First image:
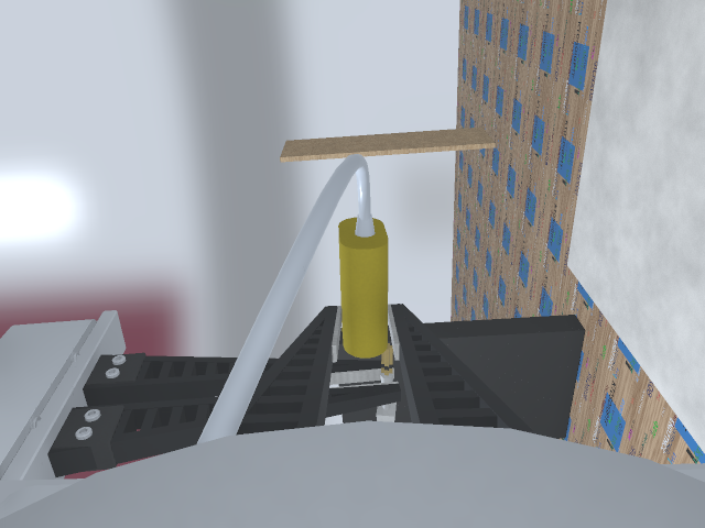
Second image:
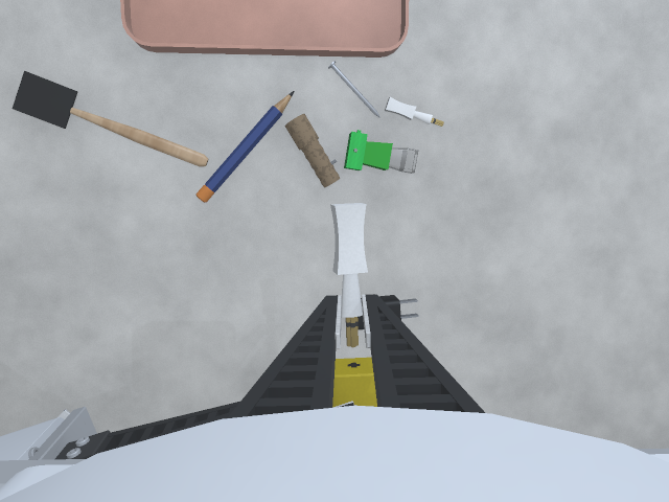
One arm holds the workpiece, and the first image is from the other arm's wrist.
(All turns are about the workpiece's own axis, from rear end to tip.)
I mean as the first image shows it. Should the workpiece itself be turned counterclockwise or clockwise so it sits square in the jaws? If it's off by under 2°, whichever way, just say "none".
counterclockwise

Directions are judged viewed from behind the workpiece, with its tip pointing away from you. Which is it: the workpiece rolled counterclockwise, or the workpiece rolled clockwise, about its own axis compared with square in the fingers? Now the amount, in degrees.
14.5° counterclockwise
